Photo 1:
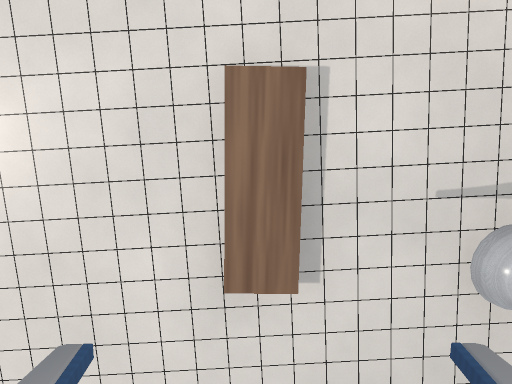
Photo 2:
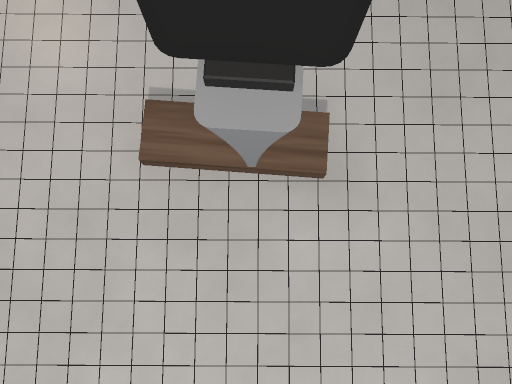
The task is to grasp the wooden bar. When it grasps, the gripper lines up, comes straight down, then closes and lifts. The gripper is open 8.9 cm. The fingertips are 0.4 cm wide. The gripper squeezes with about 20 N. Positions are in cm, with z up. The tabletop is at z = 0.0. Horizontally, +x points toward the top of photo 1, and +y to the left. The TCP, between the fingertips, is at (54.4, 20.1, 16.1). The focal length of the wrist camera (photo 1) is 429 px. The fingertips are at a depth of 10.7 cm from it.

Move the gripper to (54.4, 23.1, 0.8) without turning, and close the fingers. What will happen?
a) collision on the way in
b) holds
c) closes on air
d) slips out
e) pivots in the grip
a

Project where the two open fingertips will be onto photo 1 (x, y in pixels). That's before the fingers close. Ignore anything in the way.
(134, 210) and (283, 210)

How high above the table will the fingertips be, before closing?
0.8 cm
